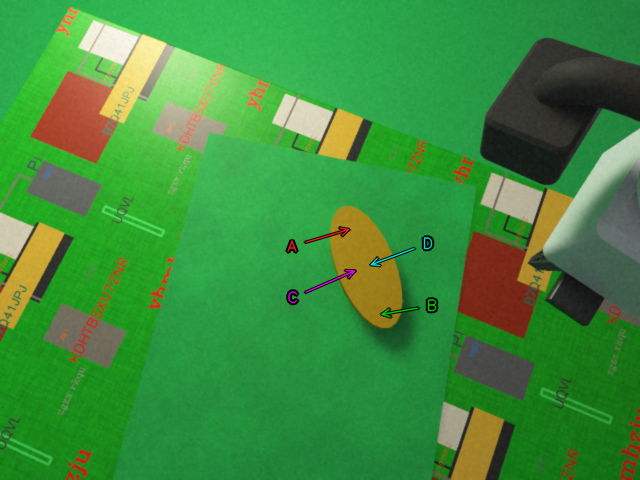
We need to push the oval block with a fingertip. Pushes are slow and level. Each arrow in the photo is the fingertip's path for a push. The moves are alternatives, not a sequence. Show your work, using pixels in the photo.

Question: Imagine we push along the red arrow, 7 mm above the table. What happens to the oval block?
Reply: Center of mass: (364, 267)
Path: (305, 242) to (348, 229)
Looking along the push, its line passes 43 mm left of the center of mass.
Pushing on the left turns it clockwise.
Answer: It slides, and turns clockwise by about 20° (seen from above).

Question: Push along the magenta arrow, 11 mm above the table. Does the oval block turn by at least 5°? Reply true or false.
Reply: Center of mass: (364, 267)
Path: (305, 292) to (354, 271)
Looking along the push, its line passes 1 mm left of the center of mass.
That leaves almost no lever to turn it.
Answer: false

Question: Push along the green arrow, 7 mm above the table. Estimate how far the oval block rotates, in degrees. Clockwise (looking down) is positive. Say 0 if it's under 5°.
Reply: Center of mass: (364, 267)
Path: (417, 308) to (381, 314)
Looking along the push, its line passes 49 mm left of the center of mass.
Pushing on the left turns it clockwise.
Answer: 16
